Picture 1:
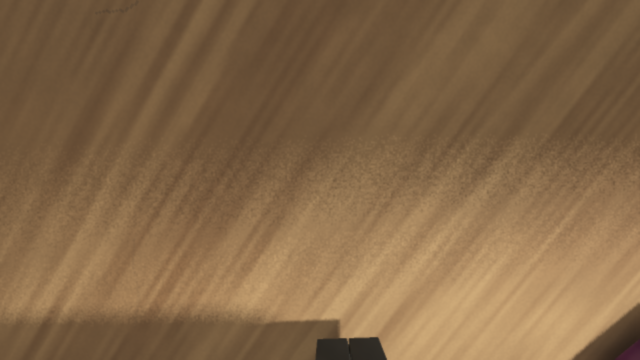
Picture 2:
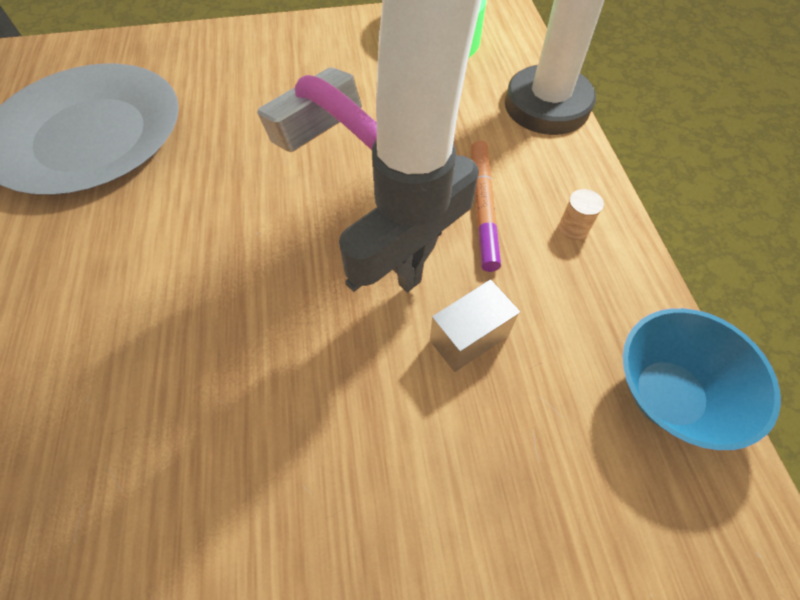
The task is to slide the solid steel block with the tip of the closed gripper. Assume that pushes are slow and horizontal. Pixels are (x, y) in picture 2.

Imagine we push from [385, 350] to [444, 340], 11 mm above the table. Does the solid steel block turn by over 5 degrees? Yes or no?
No
